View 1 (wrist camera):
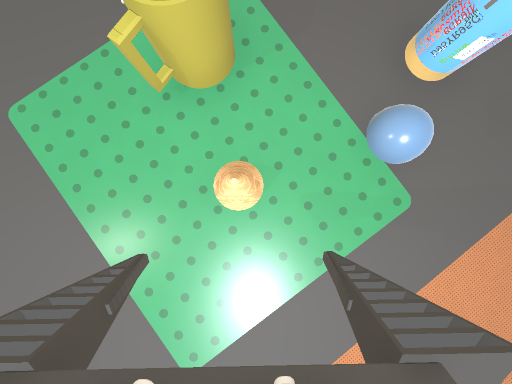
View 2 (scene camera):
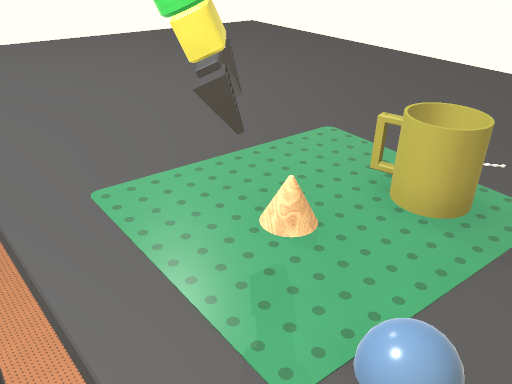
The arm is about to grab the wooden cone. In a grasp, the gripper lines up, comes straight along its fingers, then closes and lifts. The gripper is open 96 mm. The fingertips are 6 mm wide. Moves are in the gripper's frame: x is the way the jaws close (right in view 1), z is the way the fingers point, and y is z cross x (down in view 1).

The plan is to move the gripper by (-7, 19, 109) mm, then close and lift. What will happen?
It slips out as the fingers close.

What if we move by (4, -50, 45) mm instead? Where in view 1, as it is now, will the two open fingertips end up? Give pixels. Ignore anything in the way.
(172, 150) and (314, 149)

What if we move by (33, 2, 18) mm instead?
(216, 240) and (364, 238)

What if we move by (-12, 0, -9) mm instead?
(116, 270) and (305, 267)
